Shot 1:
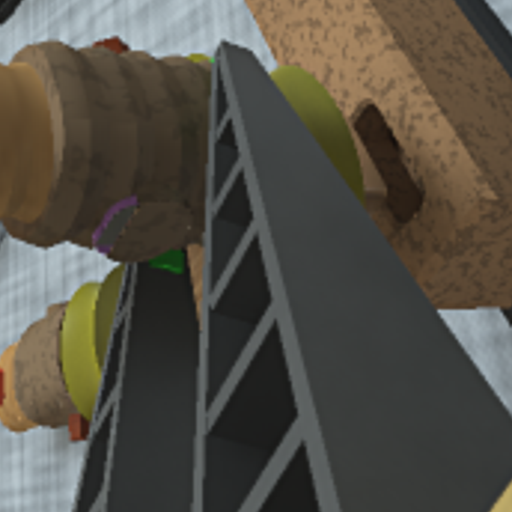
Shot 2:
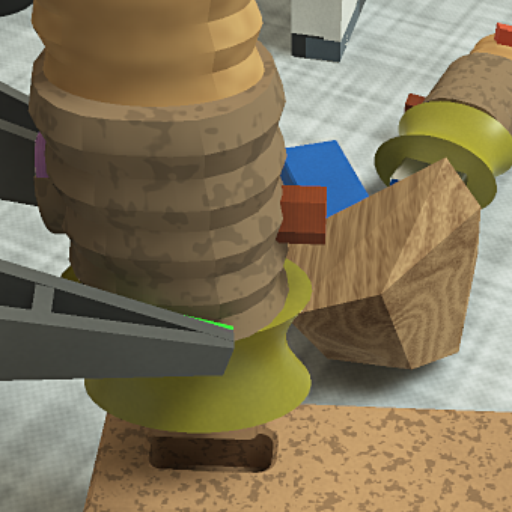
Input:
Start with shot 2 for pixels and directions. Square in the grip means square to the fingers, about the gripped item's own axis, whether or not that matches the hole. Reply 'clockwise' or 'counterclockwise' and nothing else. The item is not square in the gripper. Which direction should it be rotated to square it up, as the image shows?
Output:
counterclockwise
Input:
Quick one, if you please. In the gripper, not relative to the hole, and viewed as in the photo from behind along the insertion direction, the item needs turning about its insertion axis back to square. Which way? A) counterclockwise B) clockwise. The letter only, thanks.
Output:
A
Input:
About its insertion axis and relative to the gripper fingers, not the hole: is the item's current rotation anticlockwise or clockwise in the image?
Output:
clockwise
